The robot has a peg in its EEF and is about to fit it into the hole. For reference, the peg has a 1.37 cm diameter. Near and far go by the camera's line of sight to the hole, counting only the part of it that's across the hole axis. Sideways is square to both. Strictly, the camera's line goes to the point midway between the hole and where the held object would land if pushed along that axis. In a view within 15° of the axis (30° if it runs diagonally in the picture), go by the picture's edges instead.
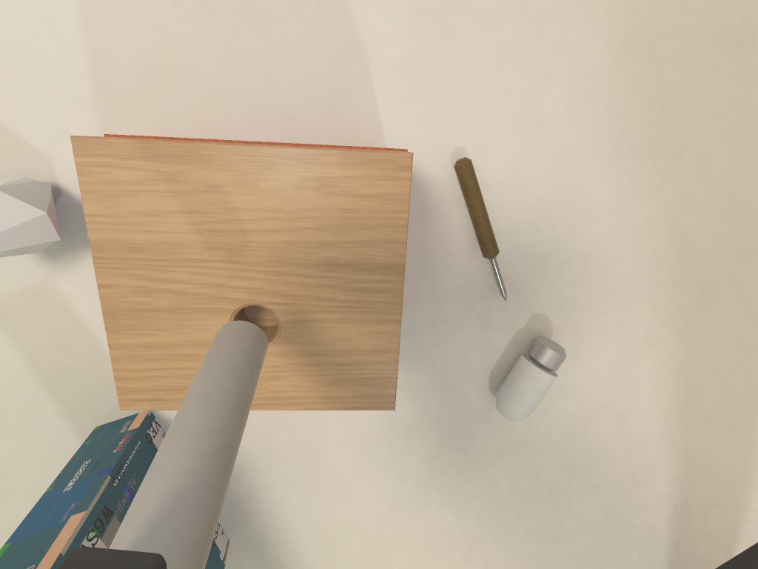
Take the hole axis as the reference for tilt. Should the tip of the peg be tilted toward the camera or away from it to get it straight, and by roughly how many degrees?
Away from the camera, 7°
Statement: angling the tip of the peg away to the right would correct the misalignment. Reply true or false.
true
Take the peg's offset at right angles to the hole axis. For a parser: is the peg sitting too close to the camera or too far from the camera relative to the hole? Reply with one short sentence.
It is too close to the camera.
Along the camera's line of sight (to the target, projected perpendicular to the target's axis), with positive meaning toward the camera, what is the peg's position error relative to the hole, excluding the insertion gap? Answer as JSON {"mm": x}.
{"mm": 8}
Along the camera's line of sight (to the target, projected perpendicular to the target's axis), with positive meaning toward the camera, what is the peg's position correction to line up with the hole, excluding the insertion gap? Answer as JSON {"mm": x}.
{"mm": -8}
